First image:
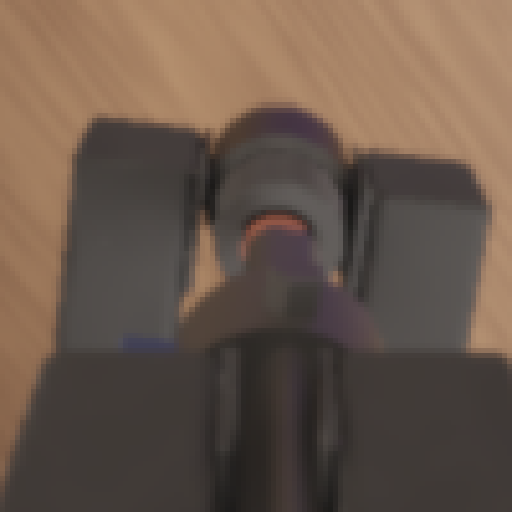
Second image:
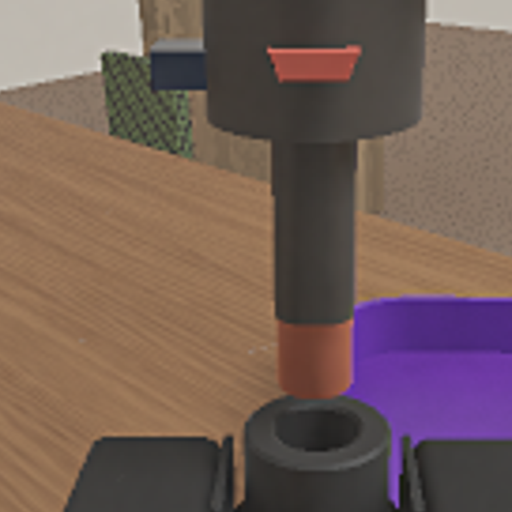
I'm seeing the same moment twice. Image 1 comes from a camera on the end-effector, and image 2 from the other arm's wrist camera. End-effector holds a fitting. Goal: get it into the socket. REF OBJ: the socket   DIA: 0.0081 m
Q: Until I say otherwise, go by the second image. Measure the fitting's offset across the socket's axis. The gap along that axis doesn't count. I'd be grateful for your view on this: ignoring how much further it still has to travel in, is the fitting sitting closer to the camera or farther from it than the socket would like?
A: farther

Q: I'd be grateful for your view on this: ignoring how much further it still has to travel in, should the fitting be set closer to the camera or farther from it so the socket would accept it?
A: closer

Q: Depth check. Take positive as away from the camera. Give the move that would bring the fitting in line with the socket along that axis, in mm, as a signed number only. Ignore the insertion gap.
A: -1.3
